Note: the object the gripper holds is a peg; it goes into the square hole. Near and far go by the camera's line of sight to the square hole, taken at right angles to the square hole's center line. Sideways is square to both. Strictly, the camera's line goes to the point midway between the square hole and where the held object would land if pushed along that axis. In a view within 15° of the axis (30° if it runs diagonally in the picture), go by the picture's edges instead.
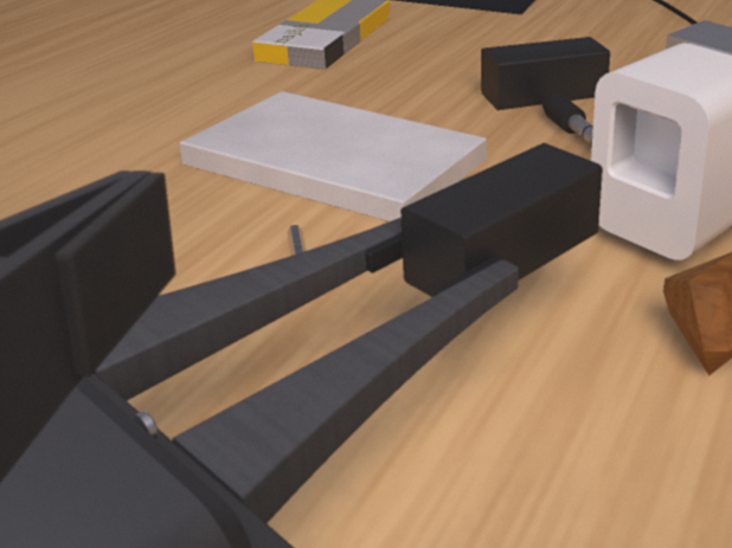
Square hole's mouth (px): (642, 150)
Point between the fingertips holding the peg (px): (464, 248)
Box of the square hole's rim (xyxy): [608, 102, 679, 197]
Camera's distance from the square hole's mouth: 28.3 cm
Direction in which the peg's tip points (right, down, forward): [0.64, -0.33, 0.69]
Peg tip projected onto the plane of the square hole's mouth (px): (640, 150)
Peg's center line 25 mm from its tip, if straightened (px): (507, 220)

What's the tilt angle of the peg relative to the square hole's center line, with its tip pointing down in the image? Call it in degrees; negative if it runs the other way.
0

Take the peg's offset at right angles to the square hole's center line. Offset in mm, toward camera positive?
-0.7 mm

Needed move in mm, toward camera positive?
0.7 mm
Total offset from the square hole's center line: 0.7 mm
